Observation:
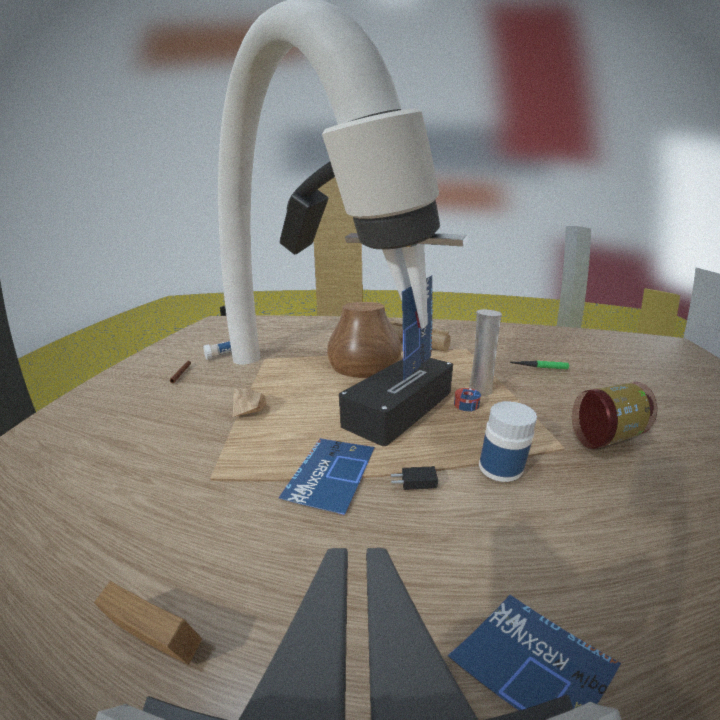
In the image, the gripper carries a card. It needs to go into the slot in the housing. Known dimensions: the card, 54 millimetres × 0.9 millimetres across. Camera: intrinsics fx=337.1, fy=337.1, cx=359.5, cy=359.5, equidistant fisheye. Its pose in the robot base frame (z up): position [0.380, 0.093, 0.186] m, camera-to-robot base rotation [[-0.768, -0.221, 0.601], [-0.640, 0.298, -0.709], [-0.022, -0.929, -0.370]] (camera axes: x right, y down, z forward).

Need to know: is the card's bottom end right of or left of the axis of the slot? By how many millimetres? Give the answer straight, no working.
Right, 9.8 mm
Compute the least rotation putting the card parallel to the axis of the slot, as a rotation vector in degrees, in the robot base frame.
[8, 3, 0]
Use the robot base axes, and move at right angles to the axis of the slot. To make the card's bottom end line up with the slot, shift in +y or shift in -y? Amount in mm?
-y, 1.5 mm
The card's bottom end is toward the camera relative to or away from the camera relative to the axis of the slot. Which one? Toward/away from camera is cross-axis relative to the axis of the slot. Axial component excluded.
Toward
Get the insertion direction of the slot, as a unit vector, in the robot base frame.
[0.00, 0.00, -1.00]
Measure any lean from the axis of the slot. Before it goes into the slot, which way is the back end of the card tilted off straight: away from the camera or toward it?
The back end is tilted 9° toward the camera.
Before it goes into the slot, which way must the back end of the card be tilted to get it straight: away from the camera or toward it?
The back end must be tilted 9° away from the camera.
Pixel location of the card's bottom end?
(418, 367)
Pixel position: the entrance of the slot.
(408, 381)
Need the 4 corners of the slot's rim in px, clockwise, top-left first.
(391, 390), (420, 371), (423, 372), (393, 391)
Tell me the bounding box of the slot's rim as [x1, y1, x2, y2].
[391, 371, 423, 391]
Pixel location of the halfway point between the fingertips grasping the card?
(419, 325)
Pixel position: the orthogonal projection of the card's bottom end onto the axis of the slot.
(408, 364)
